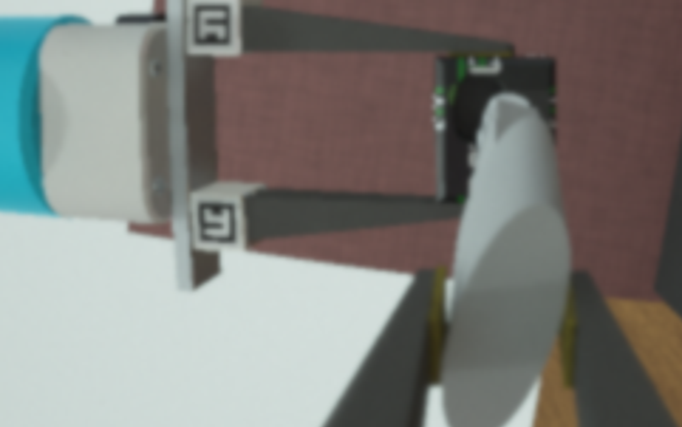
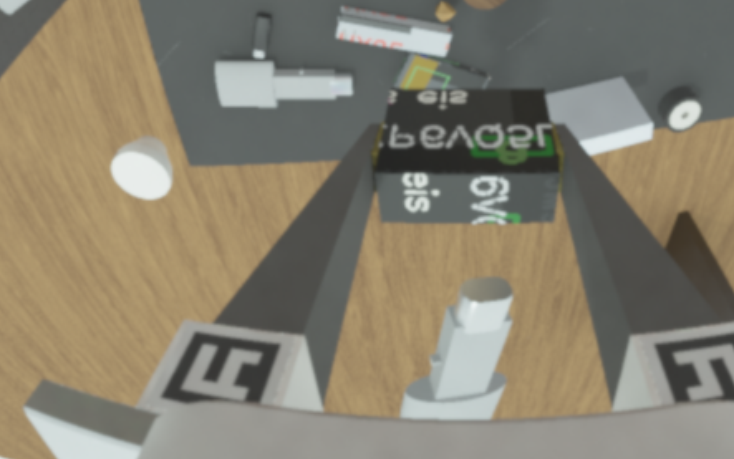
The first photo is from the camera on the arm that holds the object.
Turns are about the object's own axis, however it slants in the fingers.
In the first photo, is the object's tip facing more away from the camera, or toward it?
away
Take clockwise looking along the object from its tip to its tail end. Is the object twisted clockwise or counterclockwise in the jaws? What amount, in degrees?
16 deg counterclockwise
